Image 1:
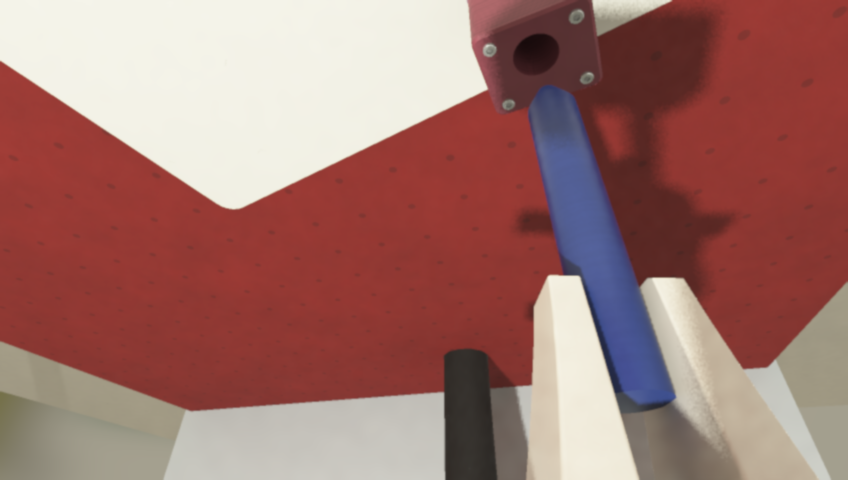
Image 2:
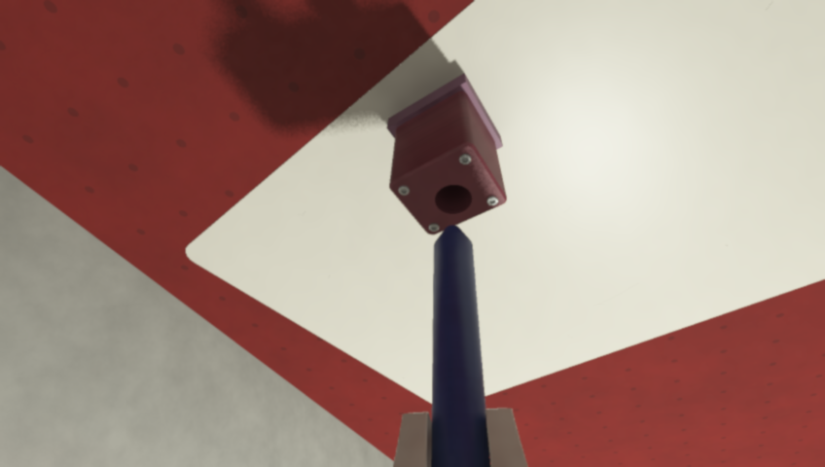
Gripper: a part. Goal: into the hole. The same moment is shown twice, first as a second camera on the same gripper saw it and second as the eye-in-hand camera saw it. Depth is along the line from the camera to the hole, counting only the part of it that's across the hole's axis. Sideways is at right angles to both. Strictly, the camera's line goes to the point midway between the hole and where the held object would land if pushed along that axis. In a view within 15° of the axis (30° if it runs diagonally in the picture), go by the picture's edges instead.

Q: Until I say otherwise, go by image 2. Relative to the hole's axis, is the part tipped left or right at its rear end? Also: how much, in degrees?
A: 0.9 degrees left

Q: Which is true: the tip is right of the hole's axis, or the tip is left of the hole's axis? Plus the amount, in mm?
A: 1.1 mm left

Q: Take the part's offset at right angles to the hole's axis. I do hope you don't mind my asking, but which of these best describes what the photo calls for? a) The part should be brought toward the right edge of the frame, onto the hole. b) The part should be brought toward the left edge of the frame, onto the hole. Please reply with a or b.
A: a

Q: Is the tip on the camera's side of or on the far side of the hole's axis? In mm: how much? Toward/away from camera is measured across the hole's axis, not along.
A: 0.7 mm to the camera's side

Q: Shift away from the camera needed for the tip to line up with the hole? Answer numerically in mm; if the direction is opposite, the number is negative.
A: 0.7

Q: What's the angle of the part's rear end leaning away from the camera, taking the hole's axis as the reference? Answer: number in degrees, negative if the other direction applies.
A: 1.4

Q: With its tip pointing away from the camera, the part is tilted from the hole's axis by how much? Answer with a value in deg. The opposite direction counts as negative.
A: -1.4
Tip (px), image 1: [547, 93]
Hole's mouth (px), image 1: [535, 55]
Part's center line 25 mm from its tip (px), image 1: [561, 146]
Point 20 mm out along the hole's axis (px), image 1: [544, 91]
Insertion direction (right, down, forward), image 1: [0.01, -0.81, 0.58]
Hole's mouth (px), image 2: [453, 199]
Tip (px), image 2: [452, 230]
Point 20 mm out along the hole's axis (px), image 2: [455, 231]
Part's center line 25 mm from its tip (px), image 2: [454, 281]
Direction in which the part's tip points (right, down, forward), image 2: [0.04, -0.69, 0.72]
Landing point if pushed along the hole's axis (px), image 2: [450, 198]
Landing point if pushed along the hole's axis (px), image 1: [538, 57]
